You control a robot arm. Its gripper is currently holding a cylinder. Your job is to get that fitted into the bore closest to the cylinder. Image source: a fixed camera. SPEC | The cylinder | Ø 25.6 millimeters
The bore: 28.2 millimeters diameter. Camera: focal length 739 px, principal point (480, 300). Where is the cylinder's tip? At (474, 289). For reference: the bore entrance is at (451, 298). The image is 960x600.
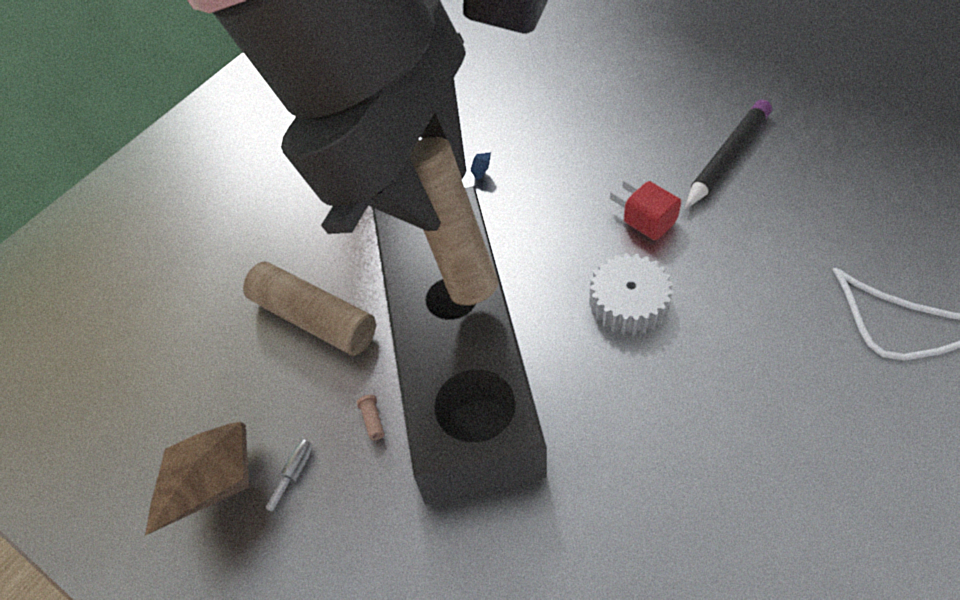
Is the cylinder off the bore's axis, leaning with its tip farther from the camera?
No
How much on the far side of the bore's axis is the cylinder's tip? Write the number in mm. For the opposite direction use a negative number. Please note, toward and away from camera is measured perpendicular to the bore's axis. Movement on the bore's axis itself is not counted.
-9.9
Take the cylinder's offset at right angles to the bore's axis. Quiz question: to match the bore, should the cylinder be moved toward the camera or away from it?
Away from it
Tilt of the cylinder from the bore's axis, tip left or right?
Right
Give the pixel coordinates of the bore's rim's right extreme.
(477, 293)
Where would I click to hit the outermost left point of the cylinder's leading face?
(453, 296)
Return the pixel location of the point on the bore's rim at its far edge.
(448, 277)
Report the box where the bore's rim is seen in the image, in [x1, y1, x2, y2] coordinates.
[425, 277, 477, 319]
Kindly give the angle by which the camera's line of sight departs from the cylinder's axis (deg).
54.5
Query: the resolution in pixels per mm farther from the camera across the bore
1.5
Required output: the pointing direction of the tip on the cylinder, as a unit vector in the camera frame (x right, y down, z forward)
[0.29, 0.75, 0.59]
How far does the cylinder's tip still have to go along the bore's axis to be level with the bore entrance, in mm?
17.4 mm
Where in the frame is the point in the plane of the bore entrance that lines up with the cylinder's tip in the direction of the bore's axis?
(477, 309)
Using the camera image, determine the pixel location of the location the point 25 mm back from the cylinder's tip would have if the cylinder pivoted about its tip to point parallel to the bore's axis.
(470, 259)
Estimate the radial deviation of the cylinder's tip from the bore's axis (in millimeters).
16.1
